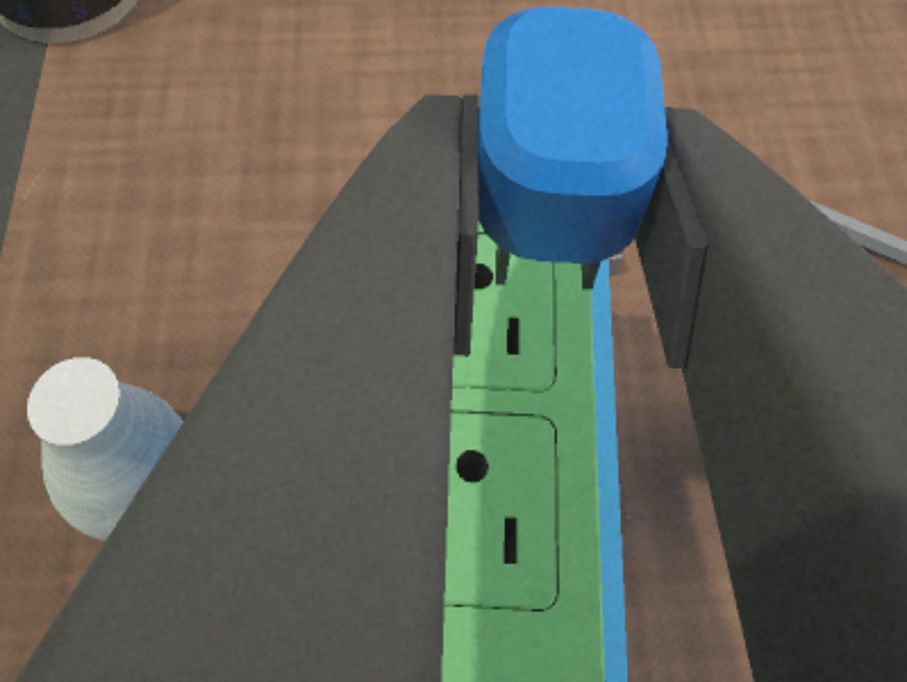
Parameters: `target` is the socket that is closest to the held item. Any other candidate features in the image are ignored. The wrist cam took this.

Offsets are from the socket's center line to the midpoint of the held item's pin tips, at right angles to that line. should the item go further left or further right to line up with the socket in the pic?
further left
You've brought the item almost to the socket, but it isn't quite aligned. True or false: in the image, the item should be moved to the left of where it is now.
True
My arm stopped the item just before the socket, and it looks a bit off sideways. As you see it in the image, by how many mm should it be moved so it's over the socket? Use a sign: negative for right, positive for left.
+8.8 mm
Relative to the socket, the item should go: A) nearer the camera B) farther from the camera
B
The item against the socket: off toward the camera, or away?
toward the camera
